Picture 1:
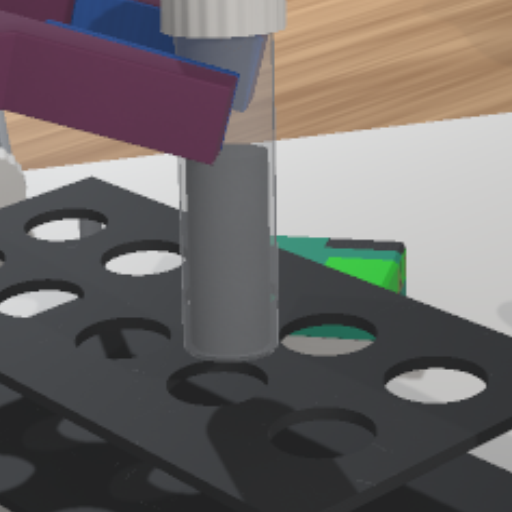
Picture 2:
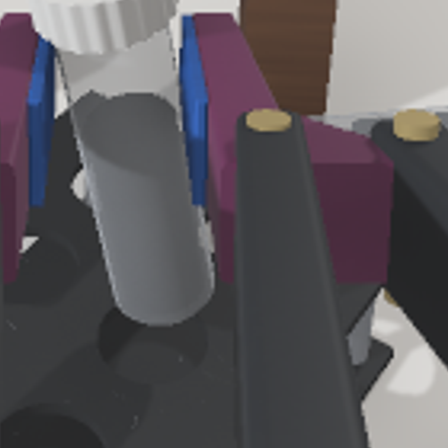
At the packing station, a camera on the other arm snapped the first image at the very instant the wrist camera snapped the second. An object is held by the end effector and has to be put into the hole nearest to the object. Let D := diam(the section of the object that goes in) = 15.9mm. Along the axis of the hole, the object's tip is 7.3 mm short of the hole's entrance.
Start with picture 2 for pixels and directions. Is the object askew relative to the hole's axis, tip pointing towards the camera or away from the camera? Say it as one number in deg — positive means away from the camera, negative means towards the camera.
1
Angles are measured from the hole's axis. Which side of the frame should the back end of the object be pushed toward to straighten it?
Right
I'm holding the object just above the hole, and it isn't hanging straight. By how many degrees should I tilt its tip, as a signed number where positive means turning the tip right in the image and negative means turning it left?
-10°
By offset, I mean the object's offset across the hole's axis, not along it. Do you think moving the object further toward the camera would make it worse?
No
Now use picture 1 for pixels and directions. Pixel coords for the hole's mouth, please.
(217, 382)
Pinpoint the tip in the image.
(231, 349)
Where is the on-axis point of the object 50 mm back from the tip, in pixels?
(224, 50)
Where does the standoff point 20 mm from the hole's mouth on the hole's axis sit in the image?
(210, 274)
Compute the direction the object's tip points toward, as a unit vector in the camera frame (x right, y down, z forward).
[0.05, 0.95, 0.30]
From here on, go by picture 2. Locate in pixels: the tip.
(164, 288)
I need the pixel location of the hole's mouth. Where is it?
(152, 337)
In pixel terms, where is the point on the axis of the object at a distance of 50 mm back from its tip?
(110, 28)
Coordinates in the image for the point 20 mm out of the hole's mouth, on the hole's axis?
(154, 243)
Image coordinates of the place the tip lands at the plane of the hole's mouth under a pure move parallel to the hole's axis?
(164, 321)
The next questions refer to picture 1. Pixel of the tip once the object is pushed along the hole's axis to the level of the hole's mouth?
(233, 388)
